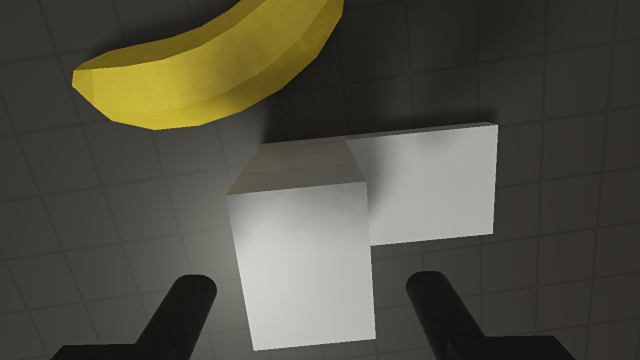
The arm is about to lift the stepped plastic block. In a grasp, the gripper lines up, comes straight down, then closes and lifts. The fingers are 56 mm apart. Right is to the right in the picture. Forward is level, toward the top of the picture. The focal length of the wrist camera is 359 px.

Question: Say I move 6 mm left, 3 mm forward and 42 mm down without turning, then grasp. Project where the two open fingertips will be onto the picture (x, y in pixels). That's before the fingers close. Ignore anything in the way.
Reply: (228, 221) and (366, 220)

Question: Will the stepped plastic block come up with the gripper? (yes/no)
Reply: yes
